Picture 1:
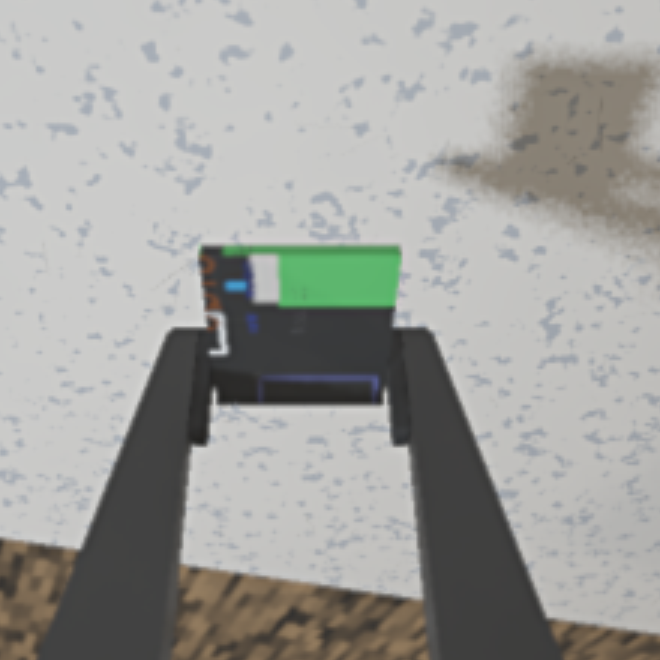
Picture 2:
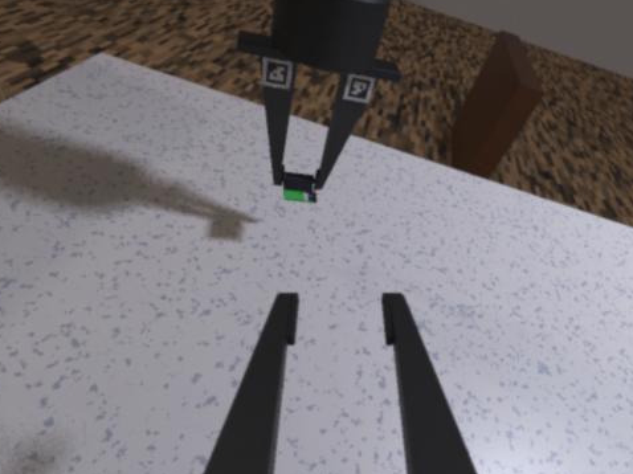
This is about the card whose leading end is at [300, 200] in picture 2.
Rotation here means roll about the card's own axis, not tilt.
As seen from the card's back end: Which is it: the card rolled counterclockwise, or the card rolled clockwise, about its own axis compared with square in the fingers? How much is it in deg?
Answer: 0°
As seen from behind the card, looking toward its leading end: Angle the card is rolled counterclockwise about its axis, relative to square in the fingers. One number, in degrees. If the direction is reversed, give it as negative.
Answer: 0
